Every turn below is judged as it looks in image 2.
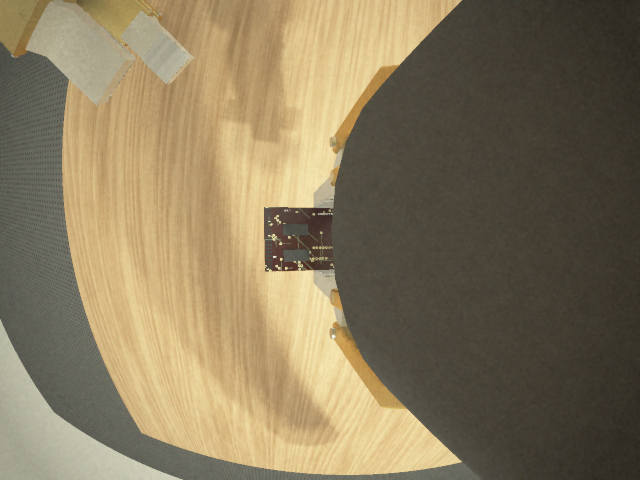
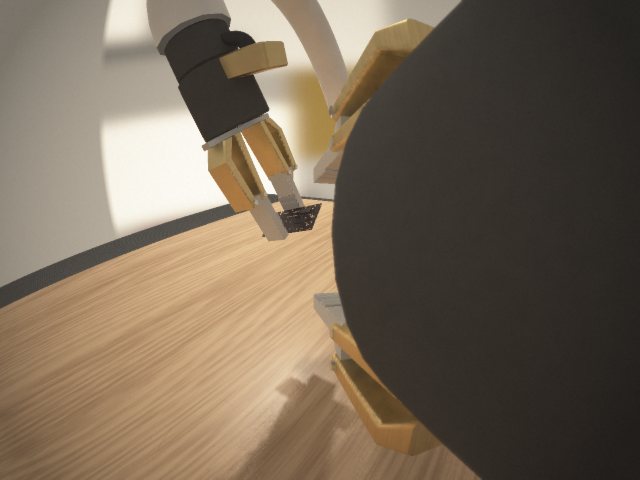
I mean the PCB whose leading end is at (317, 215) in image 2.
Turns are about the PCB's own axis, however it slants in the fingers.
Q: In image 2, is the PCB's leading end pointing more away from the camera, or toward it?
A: Toward
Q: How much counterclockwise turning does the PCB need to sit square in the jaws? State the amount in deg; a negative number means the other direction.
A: -13
